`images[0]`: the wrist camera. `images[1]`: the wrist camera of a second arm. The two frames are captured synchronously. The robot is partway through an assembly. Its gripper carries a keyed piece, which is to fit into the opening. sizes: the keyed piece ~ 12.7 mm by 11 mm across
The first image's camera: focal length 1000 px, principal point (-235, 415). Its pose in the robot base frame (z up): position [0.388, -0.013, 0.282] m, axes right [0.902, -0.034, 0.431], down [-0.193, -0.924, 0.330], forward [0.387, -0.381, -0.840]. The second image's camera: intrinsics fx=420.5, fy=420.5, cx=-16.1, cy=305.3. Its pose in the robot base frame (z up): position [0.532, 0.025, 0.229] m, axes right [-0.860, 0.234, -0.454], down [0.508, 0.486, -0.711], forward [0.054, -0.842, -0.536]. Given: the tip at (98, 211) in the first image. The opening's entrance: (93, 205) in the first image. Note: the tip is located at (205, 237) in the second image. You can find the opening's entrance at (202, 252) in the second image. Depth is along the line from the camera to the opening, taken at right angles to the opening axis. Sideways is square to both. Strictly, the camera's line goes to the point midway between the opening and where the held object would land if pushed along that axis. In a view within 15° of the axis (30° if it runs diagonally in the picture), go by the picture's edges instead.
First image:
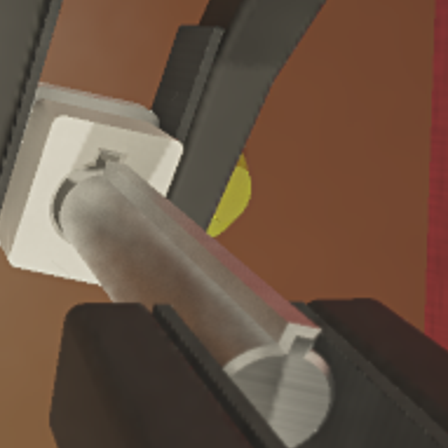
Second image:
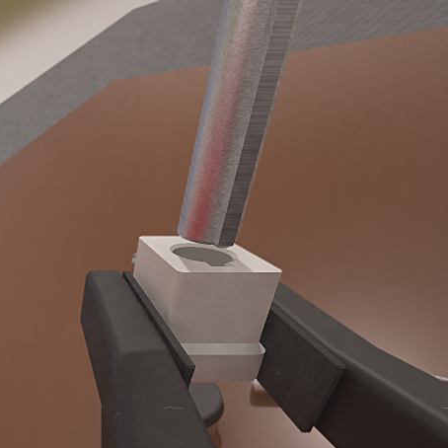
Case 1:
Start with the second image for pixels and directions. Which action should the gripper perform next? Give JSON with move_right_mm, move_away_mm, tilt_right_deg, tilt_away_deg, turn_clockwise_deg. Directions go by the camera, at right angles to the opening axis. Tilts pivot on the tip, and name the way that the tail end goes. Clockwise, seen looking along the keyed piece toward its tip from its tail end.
{"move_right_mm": 0.0, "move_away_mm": -0.1, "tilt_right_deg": 0, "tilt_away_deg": 0, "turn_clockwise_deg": 0}
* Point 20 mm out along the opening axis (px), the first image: (130, 246)
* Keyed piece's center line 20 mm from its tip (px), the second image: (231, 129)
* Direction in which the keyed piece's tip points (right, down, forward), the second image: [0.00, 0.90, 0.43]
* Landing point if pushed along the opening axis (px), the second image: (202, 252)
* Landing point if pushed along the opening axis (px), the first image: (93, 206)
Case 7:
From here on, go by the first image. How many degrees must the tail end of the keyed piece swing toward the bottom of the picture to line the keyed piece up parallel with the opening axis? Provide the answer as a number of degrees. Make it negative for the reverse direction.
-0.1
